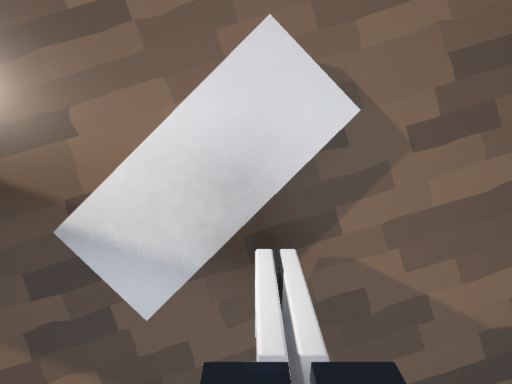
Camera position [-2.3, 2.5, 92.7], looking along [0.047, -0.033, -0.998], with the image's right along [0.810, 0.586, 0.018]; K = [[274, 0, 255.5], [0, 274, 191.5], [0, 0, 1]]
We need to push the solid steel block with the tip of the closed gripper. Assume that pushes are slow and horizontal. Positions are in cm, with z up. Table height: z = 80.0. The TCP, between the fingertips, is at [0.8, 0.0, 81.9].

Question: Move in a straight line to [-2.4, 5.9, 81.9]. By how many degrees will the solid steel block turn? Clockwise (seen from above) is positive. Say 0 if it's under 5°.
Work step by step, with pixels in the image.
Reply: The push goes from [274, 272] to [298, 103].
In the image, it goes mostly up.
The center of mass is at [211, 172].
The push's line passes right of the center of mass.
Pushing up, right of the center of mass, turns it counterclockwise.
Answer: -23

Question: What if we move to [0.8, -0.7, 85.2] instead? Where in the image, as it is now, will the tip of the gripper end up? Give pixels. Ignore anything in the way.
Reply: [270, 333]

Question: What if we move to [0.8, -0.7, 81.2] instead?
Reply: [263, 280]

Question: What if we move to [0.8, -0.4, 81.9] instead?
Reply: [269, 280]
